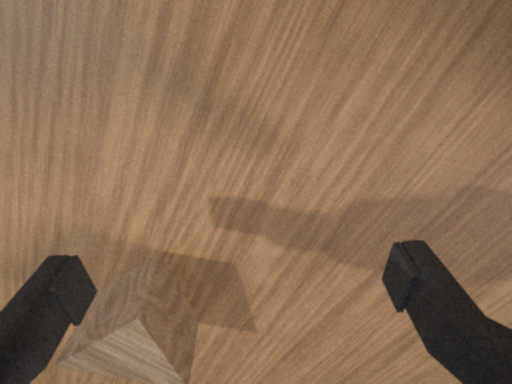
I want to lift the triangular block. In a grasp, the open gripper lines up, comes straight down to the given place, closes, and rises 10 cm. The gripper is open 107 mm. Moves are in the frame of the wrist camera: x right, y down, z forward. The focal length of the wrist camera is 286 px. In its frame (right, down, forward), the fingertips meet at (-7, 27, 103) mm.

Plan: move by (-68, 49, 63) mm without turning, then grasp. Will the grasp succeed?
Yes.

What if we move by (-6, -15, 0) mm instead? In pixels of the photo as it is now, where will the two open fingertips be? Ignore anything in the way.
(71, 232) and (368, 220)

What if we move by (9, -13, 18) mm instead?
(134, 229) and (388, 219)

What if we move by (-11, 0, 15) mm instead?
(83, 262) and (341, 251)
